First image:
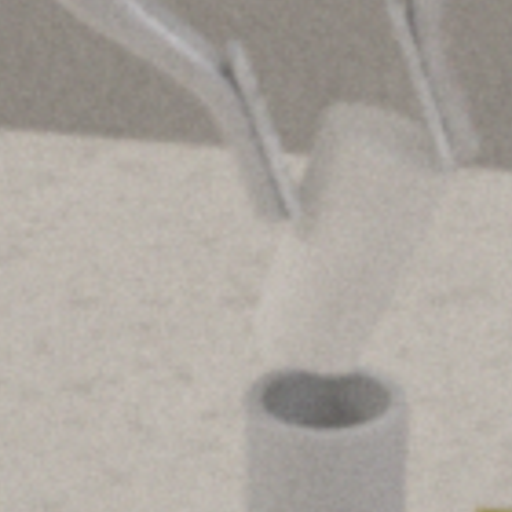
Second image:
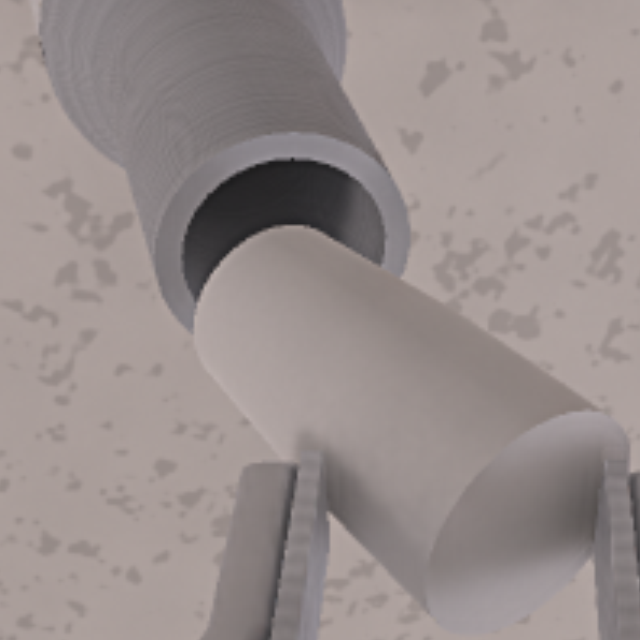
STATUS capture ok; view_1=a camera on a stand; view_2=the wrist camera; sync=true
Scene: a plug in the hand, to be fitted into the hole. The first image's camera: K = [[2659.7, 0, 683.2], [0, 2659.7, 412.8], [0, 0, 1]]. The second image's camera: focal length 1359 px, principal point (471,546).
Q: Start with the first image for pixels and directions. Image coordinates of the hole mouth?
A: (326,398)
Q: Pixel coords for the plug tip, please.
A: (304,345)
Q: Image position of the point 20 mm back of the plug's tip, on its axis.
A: (354,230)
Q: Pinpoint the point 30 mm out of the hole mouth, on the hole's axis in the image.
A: (326,217)
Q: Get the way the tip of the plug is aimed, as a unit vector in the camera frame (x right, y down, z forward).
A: [-0.41, 0.83, 0.37]
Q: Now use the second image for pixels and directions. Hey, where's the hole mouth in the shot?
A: (285,253)
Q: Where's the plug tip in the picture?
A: (272,308)
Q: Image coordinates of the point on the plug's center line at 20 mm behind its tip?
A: (407,422)
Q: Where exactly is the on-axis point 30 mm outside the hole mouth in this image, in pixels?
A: (367,449)
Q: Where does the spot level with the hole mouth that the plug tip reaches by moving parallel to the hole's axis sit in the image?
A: (252,256)
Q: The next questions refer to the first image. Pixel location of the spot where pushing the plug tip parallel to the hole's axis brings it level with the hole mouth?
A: (304,398)
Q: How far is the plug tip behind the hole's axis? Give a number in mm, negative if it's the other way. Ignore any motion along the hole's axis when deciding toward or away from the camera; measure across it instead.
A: -0.1
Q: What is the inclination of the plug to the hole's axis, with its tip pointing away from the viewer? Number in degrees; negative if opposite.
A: -2
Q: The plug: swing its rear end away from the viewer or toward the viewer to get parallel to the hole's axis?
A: toward
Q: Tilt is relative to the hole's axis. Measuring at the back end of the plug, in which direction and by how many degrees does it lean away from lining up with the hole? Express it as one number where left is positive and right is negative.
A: -21°
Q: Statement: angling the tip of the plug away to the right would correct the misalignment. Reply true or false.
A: true
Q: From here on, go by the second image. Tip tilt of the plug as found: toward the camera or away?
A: As found, the tip is tilted 6° toward the camera.
